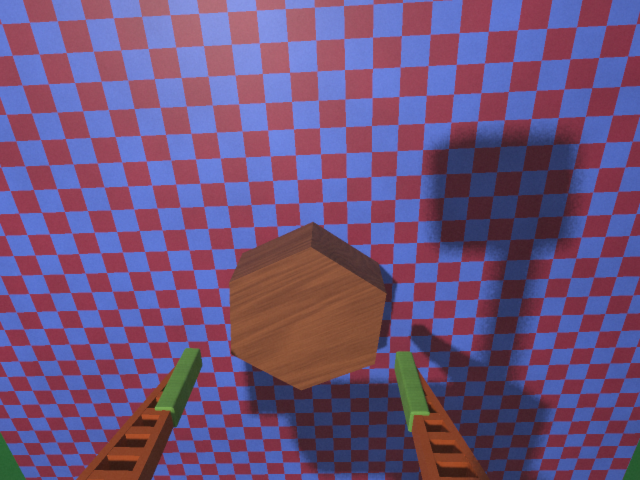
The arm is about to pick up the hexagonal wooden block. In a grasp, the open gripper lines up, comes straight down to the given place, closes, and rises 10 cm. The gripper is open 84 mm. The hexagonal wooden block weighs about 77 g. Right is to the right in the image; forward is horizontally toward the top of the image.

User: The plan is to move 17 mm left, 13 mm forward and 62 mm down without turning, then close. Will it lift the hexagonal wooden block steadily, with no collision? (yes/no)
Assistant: no

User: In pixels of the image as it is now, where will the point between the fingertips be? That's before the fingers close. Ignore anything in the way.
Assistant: (274, 264)

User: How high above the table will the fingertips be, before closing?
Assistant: -16 mm
